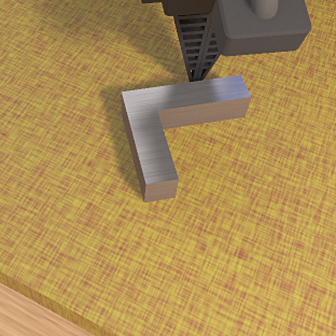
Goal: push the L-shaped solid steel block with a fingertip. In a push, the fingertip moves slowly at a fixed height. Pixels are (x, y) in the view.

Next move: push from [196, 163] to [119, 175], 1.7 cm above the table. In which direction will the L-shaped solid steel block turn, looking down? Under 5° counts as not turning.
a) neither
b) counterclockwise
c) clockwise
c
